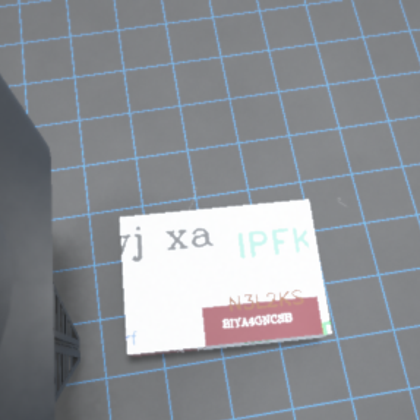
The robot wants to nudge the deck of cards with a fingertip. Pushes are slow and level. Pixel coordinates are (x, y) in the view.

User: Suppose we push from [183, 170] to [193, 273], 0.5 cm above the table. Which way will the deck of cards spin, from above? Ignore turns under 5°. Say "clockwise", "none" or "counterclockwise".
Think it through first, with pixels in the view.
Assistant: In the view, it goes mostly down.
The center of mass is at [221, 278].
The push's line passes left of the center of mass.
Pushing down, left of the center of mass, turns it counterclockwise.
Answer: counterclockwise
